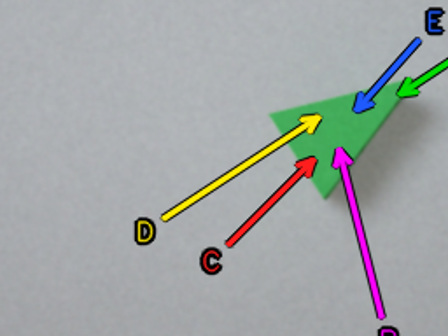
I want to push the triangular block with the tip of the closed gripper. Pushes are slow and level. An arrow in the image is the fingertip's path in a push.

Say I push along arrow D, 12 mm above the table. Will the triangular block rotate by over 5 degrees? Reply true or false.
true
